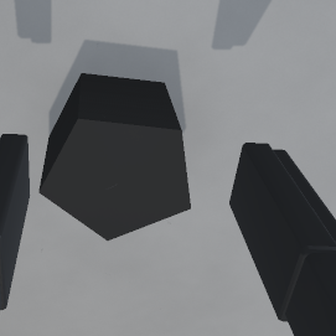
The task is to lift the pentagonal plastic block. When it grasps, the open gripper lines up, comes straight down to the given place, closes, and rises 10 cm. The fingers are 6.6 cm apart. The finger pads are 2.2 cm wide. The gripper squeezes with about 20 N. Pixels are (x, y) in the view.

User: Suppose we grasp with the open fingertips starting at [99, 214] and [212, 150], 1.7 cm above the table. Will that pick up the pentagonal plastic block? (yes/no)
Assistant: yes
